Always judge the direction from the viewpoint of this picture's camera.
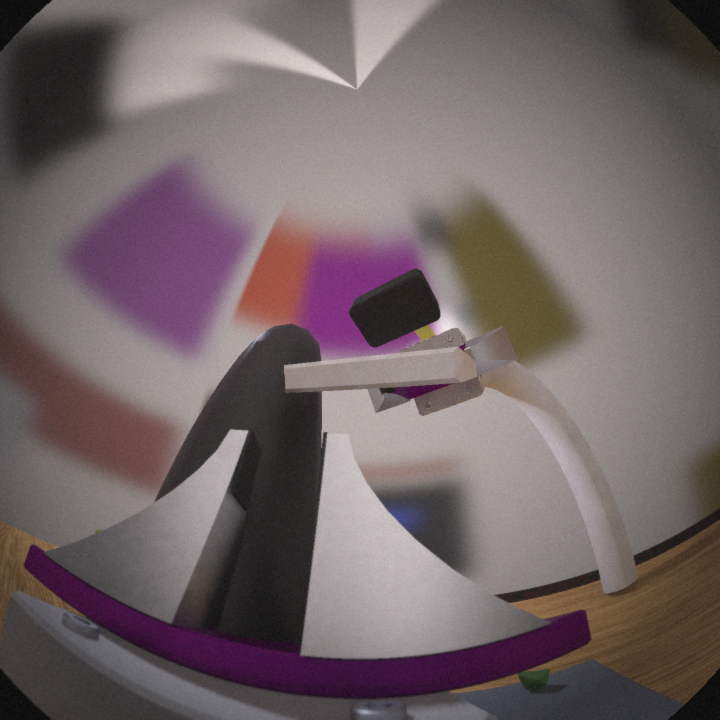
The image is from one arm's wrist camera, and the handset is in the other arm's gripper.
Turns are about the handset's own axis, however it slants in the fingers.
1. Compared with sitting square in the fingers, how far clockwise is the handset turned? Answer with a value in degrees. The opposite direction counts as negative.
16
